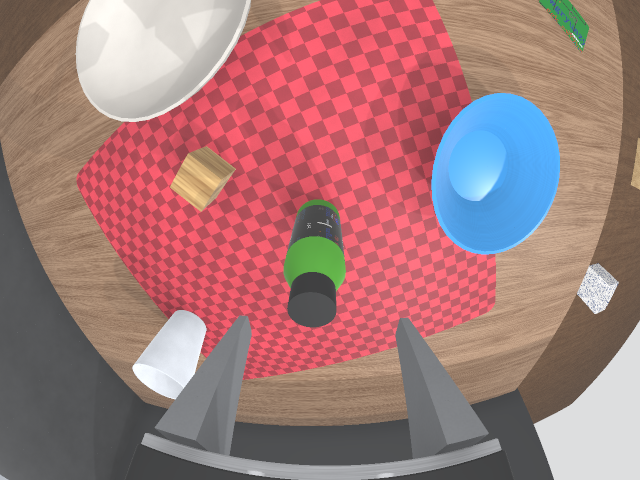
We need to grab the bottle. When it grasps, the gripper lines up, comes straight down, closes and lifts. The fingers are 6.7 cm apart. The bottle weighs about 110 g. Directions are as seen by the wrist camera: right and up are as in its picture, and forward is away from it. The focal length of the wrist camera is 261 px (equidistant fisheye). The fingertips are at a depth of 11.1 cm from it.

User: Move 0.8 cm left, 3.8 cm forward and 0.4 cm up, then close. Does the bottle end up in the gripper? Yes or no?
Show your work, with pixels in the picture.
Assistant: Open fingertips: (252, 297) and (365, 300)
Their height above the table: 11.8 cm
Way in: clear.
The fingers overlap it by 0.7 cm from their tips.
Width at the pads: 2.7 cm
Once gripped, the pads press on it head-on.
Weight: about 110 g
Center of mass: (316, 248), 0.2 cm horizontally from the middle of where it's gripped
The pads can hold that.
Answer: Yes

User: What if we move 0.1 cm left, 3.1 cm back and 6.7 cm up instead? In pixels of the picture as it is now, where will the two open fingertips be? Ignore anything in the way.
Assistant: (221, 154) and (421, 155)

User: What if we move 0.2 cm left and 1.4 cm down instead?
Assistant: (248, 351) and (391, 354)

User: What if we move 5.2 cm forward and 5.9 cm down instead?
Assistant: (274, 378) and (370, 379)

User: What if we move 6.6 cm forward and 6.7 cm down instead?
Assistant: (278, 378) and (366, 379)

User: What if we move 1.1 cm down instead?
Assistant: (251, 346) and (395, 348)

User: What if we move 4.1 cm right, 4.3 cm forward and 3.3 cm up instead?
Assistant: (336, 248) and (440, 248)

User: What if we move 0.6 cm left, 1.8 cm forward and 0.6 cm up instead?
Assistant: (246, 301) and (377, 303)

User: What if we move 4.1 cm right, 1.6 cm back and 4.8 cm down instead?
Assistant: (339, 430) and (471, 413)
